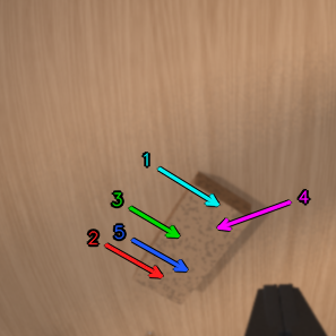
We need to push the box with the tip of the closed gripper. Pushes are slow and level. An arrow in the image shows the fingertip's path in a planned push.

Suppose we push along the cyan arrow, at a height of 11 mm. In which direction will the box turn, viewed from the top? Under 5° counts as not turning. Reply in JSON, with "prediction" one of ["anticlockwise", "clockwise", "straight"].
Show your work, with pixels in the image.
The push goes from (159, 168) to (217, 204).
In the image, it goes mostly right.
The center of mass is at (188, 243).
The push's line passes above the center of mass.
Pushing right, above the center of mass, turns it clockwise.
Answer: {"prediction": "clockwise"}
